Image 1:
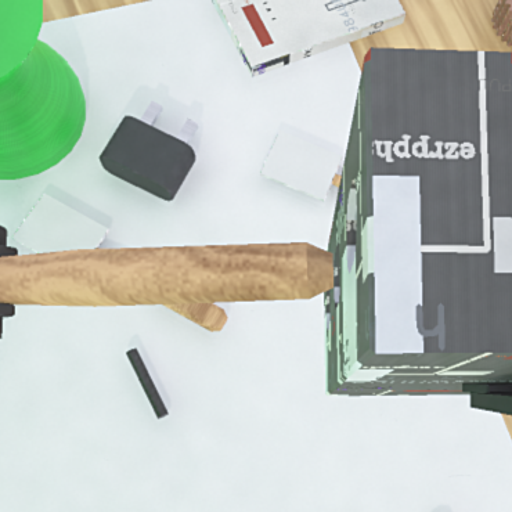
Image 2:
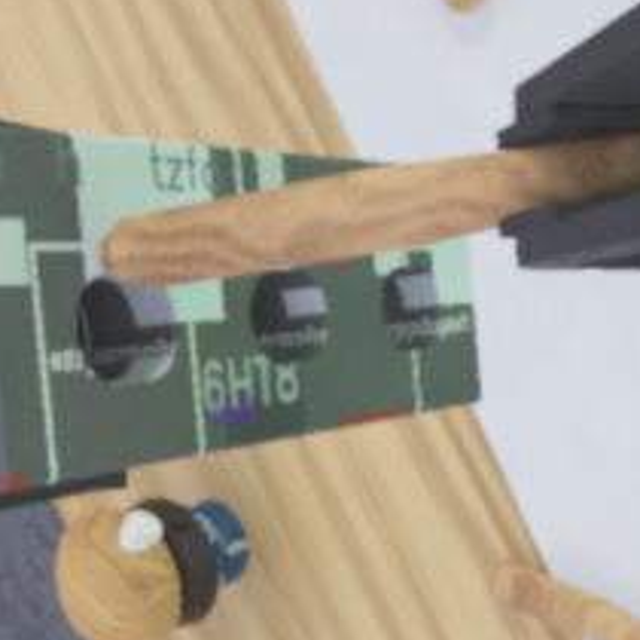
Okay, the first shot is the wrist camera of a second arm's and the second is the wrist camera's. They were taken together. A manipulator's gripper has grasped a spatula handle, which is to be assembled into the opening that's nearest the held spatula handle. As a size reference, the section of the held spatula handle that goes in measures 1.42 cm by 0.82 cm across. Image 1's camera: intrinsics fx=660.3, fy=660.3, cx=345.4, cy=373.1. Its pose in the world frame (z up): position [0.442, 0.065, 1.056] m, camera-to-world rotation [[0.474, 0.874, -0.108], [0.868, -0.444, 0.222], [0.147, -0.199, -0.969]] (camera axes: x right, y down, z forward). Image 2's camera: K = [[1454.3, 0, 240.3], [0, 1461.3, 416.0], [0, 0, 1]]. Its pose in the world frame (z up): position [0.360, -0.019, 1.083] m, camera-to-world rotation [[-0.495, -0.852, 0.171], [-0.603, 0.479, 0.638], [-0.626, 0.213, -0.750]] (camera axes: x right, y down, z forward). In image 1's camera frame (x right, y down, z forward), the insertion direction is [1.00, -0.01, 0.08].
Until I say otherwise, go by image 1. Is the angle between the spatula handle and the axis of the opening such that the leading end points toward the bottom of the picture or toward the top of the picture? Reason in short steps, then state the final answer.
Leading end at (332, 270)
30 mm back along its center line: (147, 277)
If it were straight, that would be at (144, 269)
The difference has a component of 7.6 px toward the bottom of the picture
At about 6.31 px/mm, that's 7.6 / 6.31 = 1.2 mm
Its back end leans asin(1.2 / 30) = 2° that way, so its leading end points toward the top of the picture
So: Up
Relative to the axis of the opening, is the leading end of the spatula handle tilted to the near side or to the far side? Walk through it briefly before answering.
Leading end at (332, 270)
30 mm back along its center line: (147, 277)
If it were straight, that would be at (144, 269)
The difference has a component of 2.0 px to the far side
At about 1.36 px/mm, that's 2.0 / 1.36 = 1.5 mm
Its back end leans asin(1.5 / 30) = 3° that way, so its leading end points to the near side
So: Near side
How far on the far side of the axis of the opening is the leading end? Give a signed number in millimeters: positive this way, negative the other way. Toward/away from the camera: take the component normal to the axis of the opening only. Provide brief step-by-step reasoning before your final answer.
Image 1: leading end at (332, 270), opening at (351, 228)
Image 2: leading end at (120, 257), opening at (128, 327)
Let g be the gap along the axis, d the offset away from image 1's camera, and s the offset downward in image 1
s ≈ 7.0 mm
In image 1 it looks 2.9 mm out along the axis: 1.0 g + 0.09 d = 2.9
In image 2 it looks 0.0 mm out along the axis: 0.76 g + 0.62 d + 0.19 s = 0.0
Solving: g = 3.5 mm, d = -6.4 mm
So: -6.4
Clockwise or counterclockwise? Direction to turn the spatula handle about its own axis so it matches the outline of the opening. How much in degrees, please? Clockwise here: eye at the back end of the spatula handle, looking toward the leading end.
3° counterclockwise
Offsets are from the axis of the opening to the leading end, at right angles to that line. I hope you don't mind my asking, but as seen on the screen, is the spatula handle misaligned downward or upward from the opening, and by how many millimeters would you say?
Downward, 7.0 mm
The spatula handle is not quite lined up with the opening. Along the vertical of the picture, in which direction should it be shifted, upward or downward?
Upward
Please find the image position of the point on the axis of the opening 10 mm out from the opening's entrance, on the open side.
(292, 227)
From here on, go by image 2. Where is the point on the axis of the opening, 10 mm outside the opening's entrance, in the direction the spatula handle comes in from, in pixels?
(190, 320)
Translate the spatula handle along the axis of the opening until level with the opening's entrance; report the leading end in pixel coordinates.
(99, 260)
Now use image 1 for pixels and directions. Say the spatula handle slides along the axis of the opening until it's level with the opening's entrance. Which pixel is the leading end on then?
(354, 271)
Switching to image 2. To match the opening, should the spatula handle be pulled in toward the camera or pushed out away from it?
Pushed out
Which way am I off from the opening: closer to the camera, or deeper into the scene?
Closer to the camera.
